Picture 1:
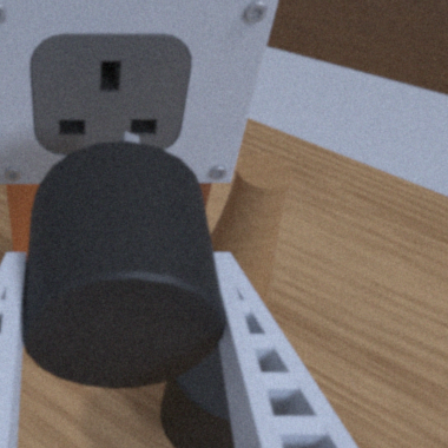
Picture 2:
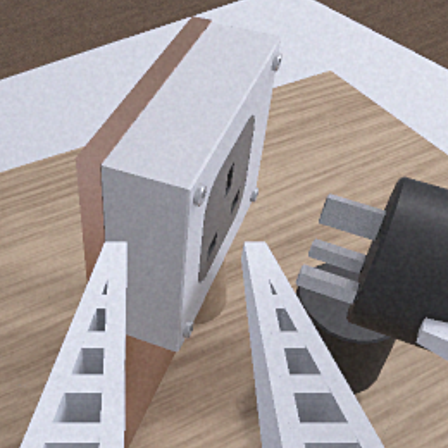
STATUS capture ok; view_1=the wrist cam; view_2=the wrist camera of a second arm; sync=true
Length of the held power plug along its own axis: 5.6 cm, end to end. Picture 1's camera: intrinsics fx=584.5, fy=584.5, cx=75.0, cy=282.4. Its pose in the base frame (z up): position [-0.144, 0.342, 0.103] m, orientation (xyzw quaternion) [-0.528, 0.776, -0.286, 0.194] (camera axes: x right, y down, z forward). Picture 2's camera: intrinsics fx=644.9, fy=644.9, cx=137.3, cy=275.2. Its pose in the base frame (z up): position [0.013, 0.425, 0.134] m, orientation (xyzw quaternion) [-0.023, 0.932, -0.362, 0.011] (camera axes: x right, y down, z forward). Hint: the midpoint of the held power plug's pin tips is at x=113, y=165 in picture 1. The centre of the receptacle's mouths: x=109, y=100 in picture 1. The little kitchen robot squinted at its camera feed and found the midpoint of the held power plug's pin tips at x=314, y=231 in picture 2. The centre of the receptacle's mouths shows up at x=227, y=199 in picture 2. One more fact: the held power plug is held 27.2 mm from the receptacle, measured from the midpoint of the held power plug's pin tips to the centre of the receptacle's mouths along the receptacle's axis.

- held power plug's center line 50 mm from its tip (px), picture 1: x=120, y=318
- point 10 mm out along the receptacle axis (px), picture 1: x=110, y=119
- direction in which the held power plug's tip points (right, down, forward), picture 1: [0.01, -0.78, 0.62]
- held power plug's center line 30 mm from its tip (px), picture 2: x=419, y=265
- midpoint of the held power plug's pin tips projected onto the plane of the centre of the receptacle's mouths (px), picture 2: x=226, y=206
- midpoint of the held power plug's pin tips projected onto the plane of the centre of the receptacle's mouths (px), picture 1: x=108, y=107
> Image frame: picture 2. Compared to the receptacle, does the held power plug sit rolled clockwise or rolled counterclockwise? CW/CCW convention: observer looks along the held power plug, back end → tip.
clockwise
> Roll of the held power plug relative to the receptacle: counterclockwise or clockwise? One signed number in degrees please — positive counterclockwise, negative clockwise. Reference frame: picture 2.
-21.3
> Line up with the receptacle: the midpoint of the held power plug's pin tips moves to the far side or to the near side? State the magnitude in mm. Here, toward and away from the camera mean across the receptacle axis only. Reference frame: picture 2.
near side, 2 mm
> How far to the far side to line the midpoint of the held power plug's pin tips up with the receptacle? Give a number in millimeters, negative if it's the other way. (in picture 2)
-2
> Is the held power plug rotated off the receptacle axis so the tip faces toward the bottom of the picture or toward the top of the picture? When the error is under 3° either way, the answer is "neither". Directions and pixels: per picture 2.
neither
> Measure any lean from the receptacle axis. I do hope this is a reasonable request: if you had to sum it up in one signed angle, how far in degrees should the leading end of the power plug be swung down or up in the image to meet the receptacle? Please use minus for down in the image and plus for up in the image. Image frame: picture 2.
-2.2°
